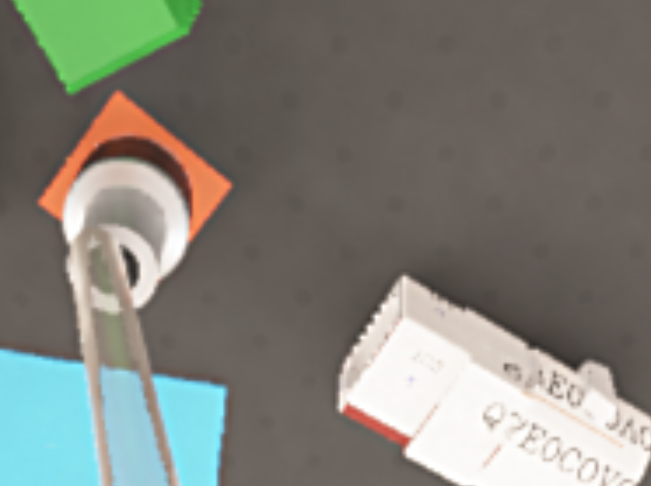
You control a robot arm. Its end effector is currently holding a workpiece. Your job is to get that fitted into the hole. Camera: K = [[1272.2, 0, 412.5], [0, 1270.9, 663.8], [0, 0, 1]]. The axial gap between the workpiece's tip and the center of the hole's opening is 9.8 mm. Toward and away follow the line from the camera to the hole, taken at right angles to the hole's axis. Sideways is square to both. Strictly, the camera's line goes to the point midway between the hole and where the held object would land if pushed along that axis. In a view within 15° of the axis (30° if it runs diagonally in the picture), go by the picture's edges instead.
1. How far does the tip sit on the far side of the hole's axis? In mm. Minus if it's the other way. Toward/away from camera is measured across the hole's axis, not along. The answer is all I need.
-5
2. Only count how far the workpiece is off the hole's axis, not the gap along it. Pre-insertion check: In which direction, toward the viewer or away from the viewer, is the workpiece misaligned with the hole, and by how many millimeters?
Toward the viewer, 5 mm
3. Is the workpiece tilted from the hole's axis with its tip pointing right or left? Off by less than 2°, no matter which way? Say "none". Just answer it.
left
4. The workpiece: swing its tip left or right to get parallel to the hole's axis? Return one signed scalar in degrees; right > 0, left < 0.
8
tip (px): [95, 252]
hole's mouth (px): [113, 269]
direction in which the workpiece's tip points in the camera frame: [-0.25, -0.53, 0.81]
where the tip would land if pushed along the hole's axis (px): [100, 238]
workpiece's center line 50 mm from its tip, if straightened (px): [64, 340]
